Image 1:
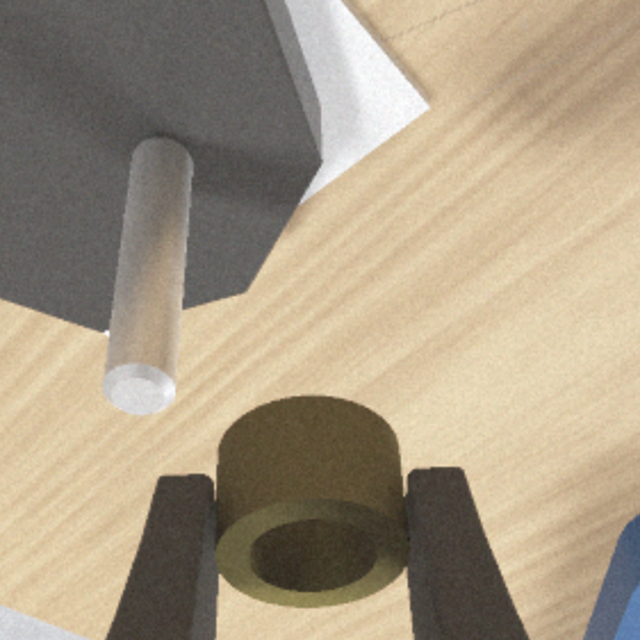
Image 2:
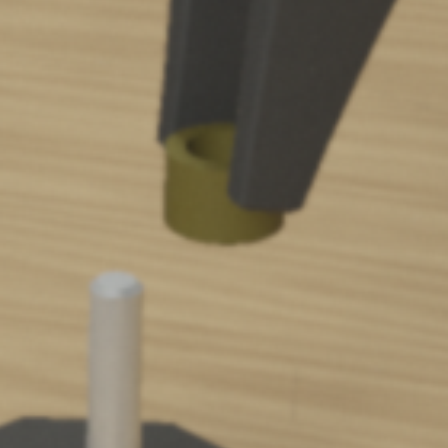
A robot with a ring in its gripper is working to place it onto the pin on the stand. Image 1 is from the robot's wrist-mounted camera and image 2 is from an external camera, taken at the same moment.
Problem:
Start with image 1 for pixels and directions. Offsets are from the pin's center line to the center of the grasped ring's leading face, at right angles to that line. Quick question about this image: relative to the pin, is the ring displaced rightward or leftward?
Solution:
It's displaced rightward.

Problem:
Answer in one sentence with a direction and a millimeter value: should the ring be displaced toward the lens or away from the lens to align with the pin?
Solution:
It should be displaced 13.4 mm away from the lens.
